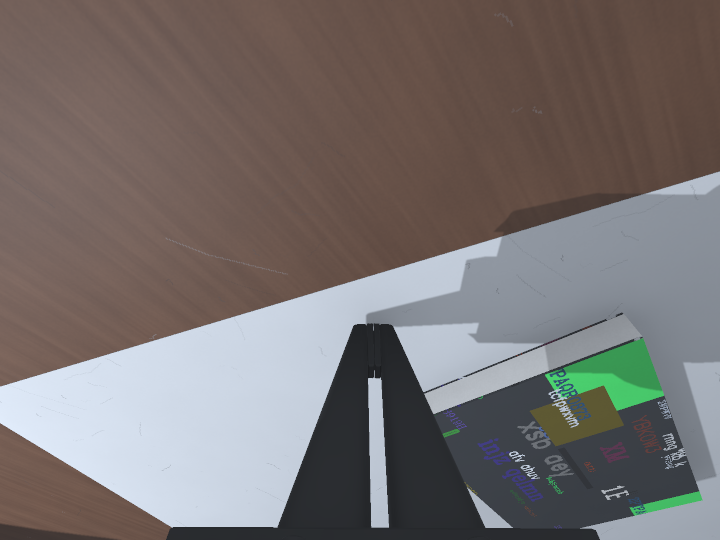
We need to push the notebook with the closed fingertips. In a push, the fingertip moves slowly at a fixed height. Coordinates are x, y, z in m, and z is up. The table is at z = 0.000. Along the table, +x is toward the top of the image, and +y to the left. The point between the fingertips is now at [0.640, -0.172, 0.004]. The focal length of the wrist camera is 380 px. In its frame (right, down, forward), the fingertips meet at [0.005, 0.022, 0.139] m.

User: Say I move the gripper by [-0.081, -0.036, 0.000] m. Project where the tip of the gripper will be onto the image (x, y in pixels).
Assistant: [442, 447]

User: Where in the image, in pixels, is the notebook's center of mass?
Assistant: [562, 455]

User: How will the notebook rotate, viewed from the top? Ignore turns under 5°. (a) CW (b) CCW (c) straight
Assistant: b

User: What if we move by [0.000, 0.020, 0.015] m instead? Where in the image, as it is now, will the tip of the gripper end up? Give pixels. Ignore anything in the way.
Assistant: [315, 362]
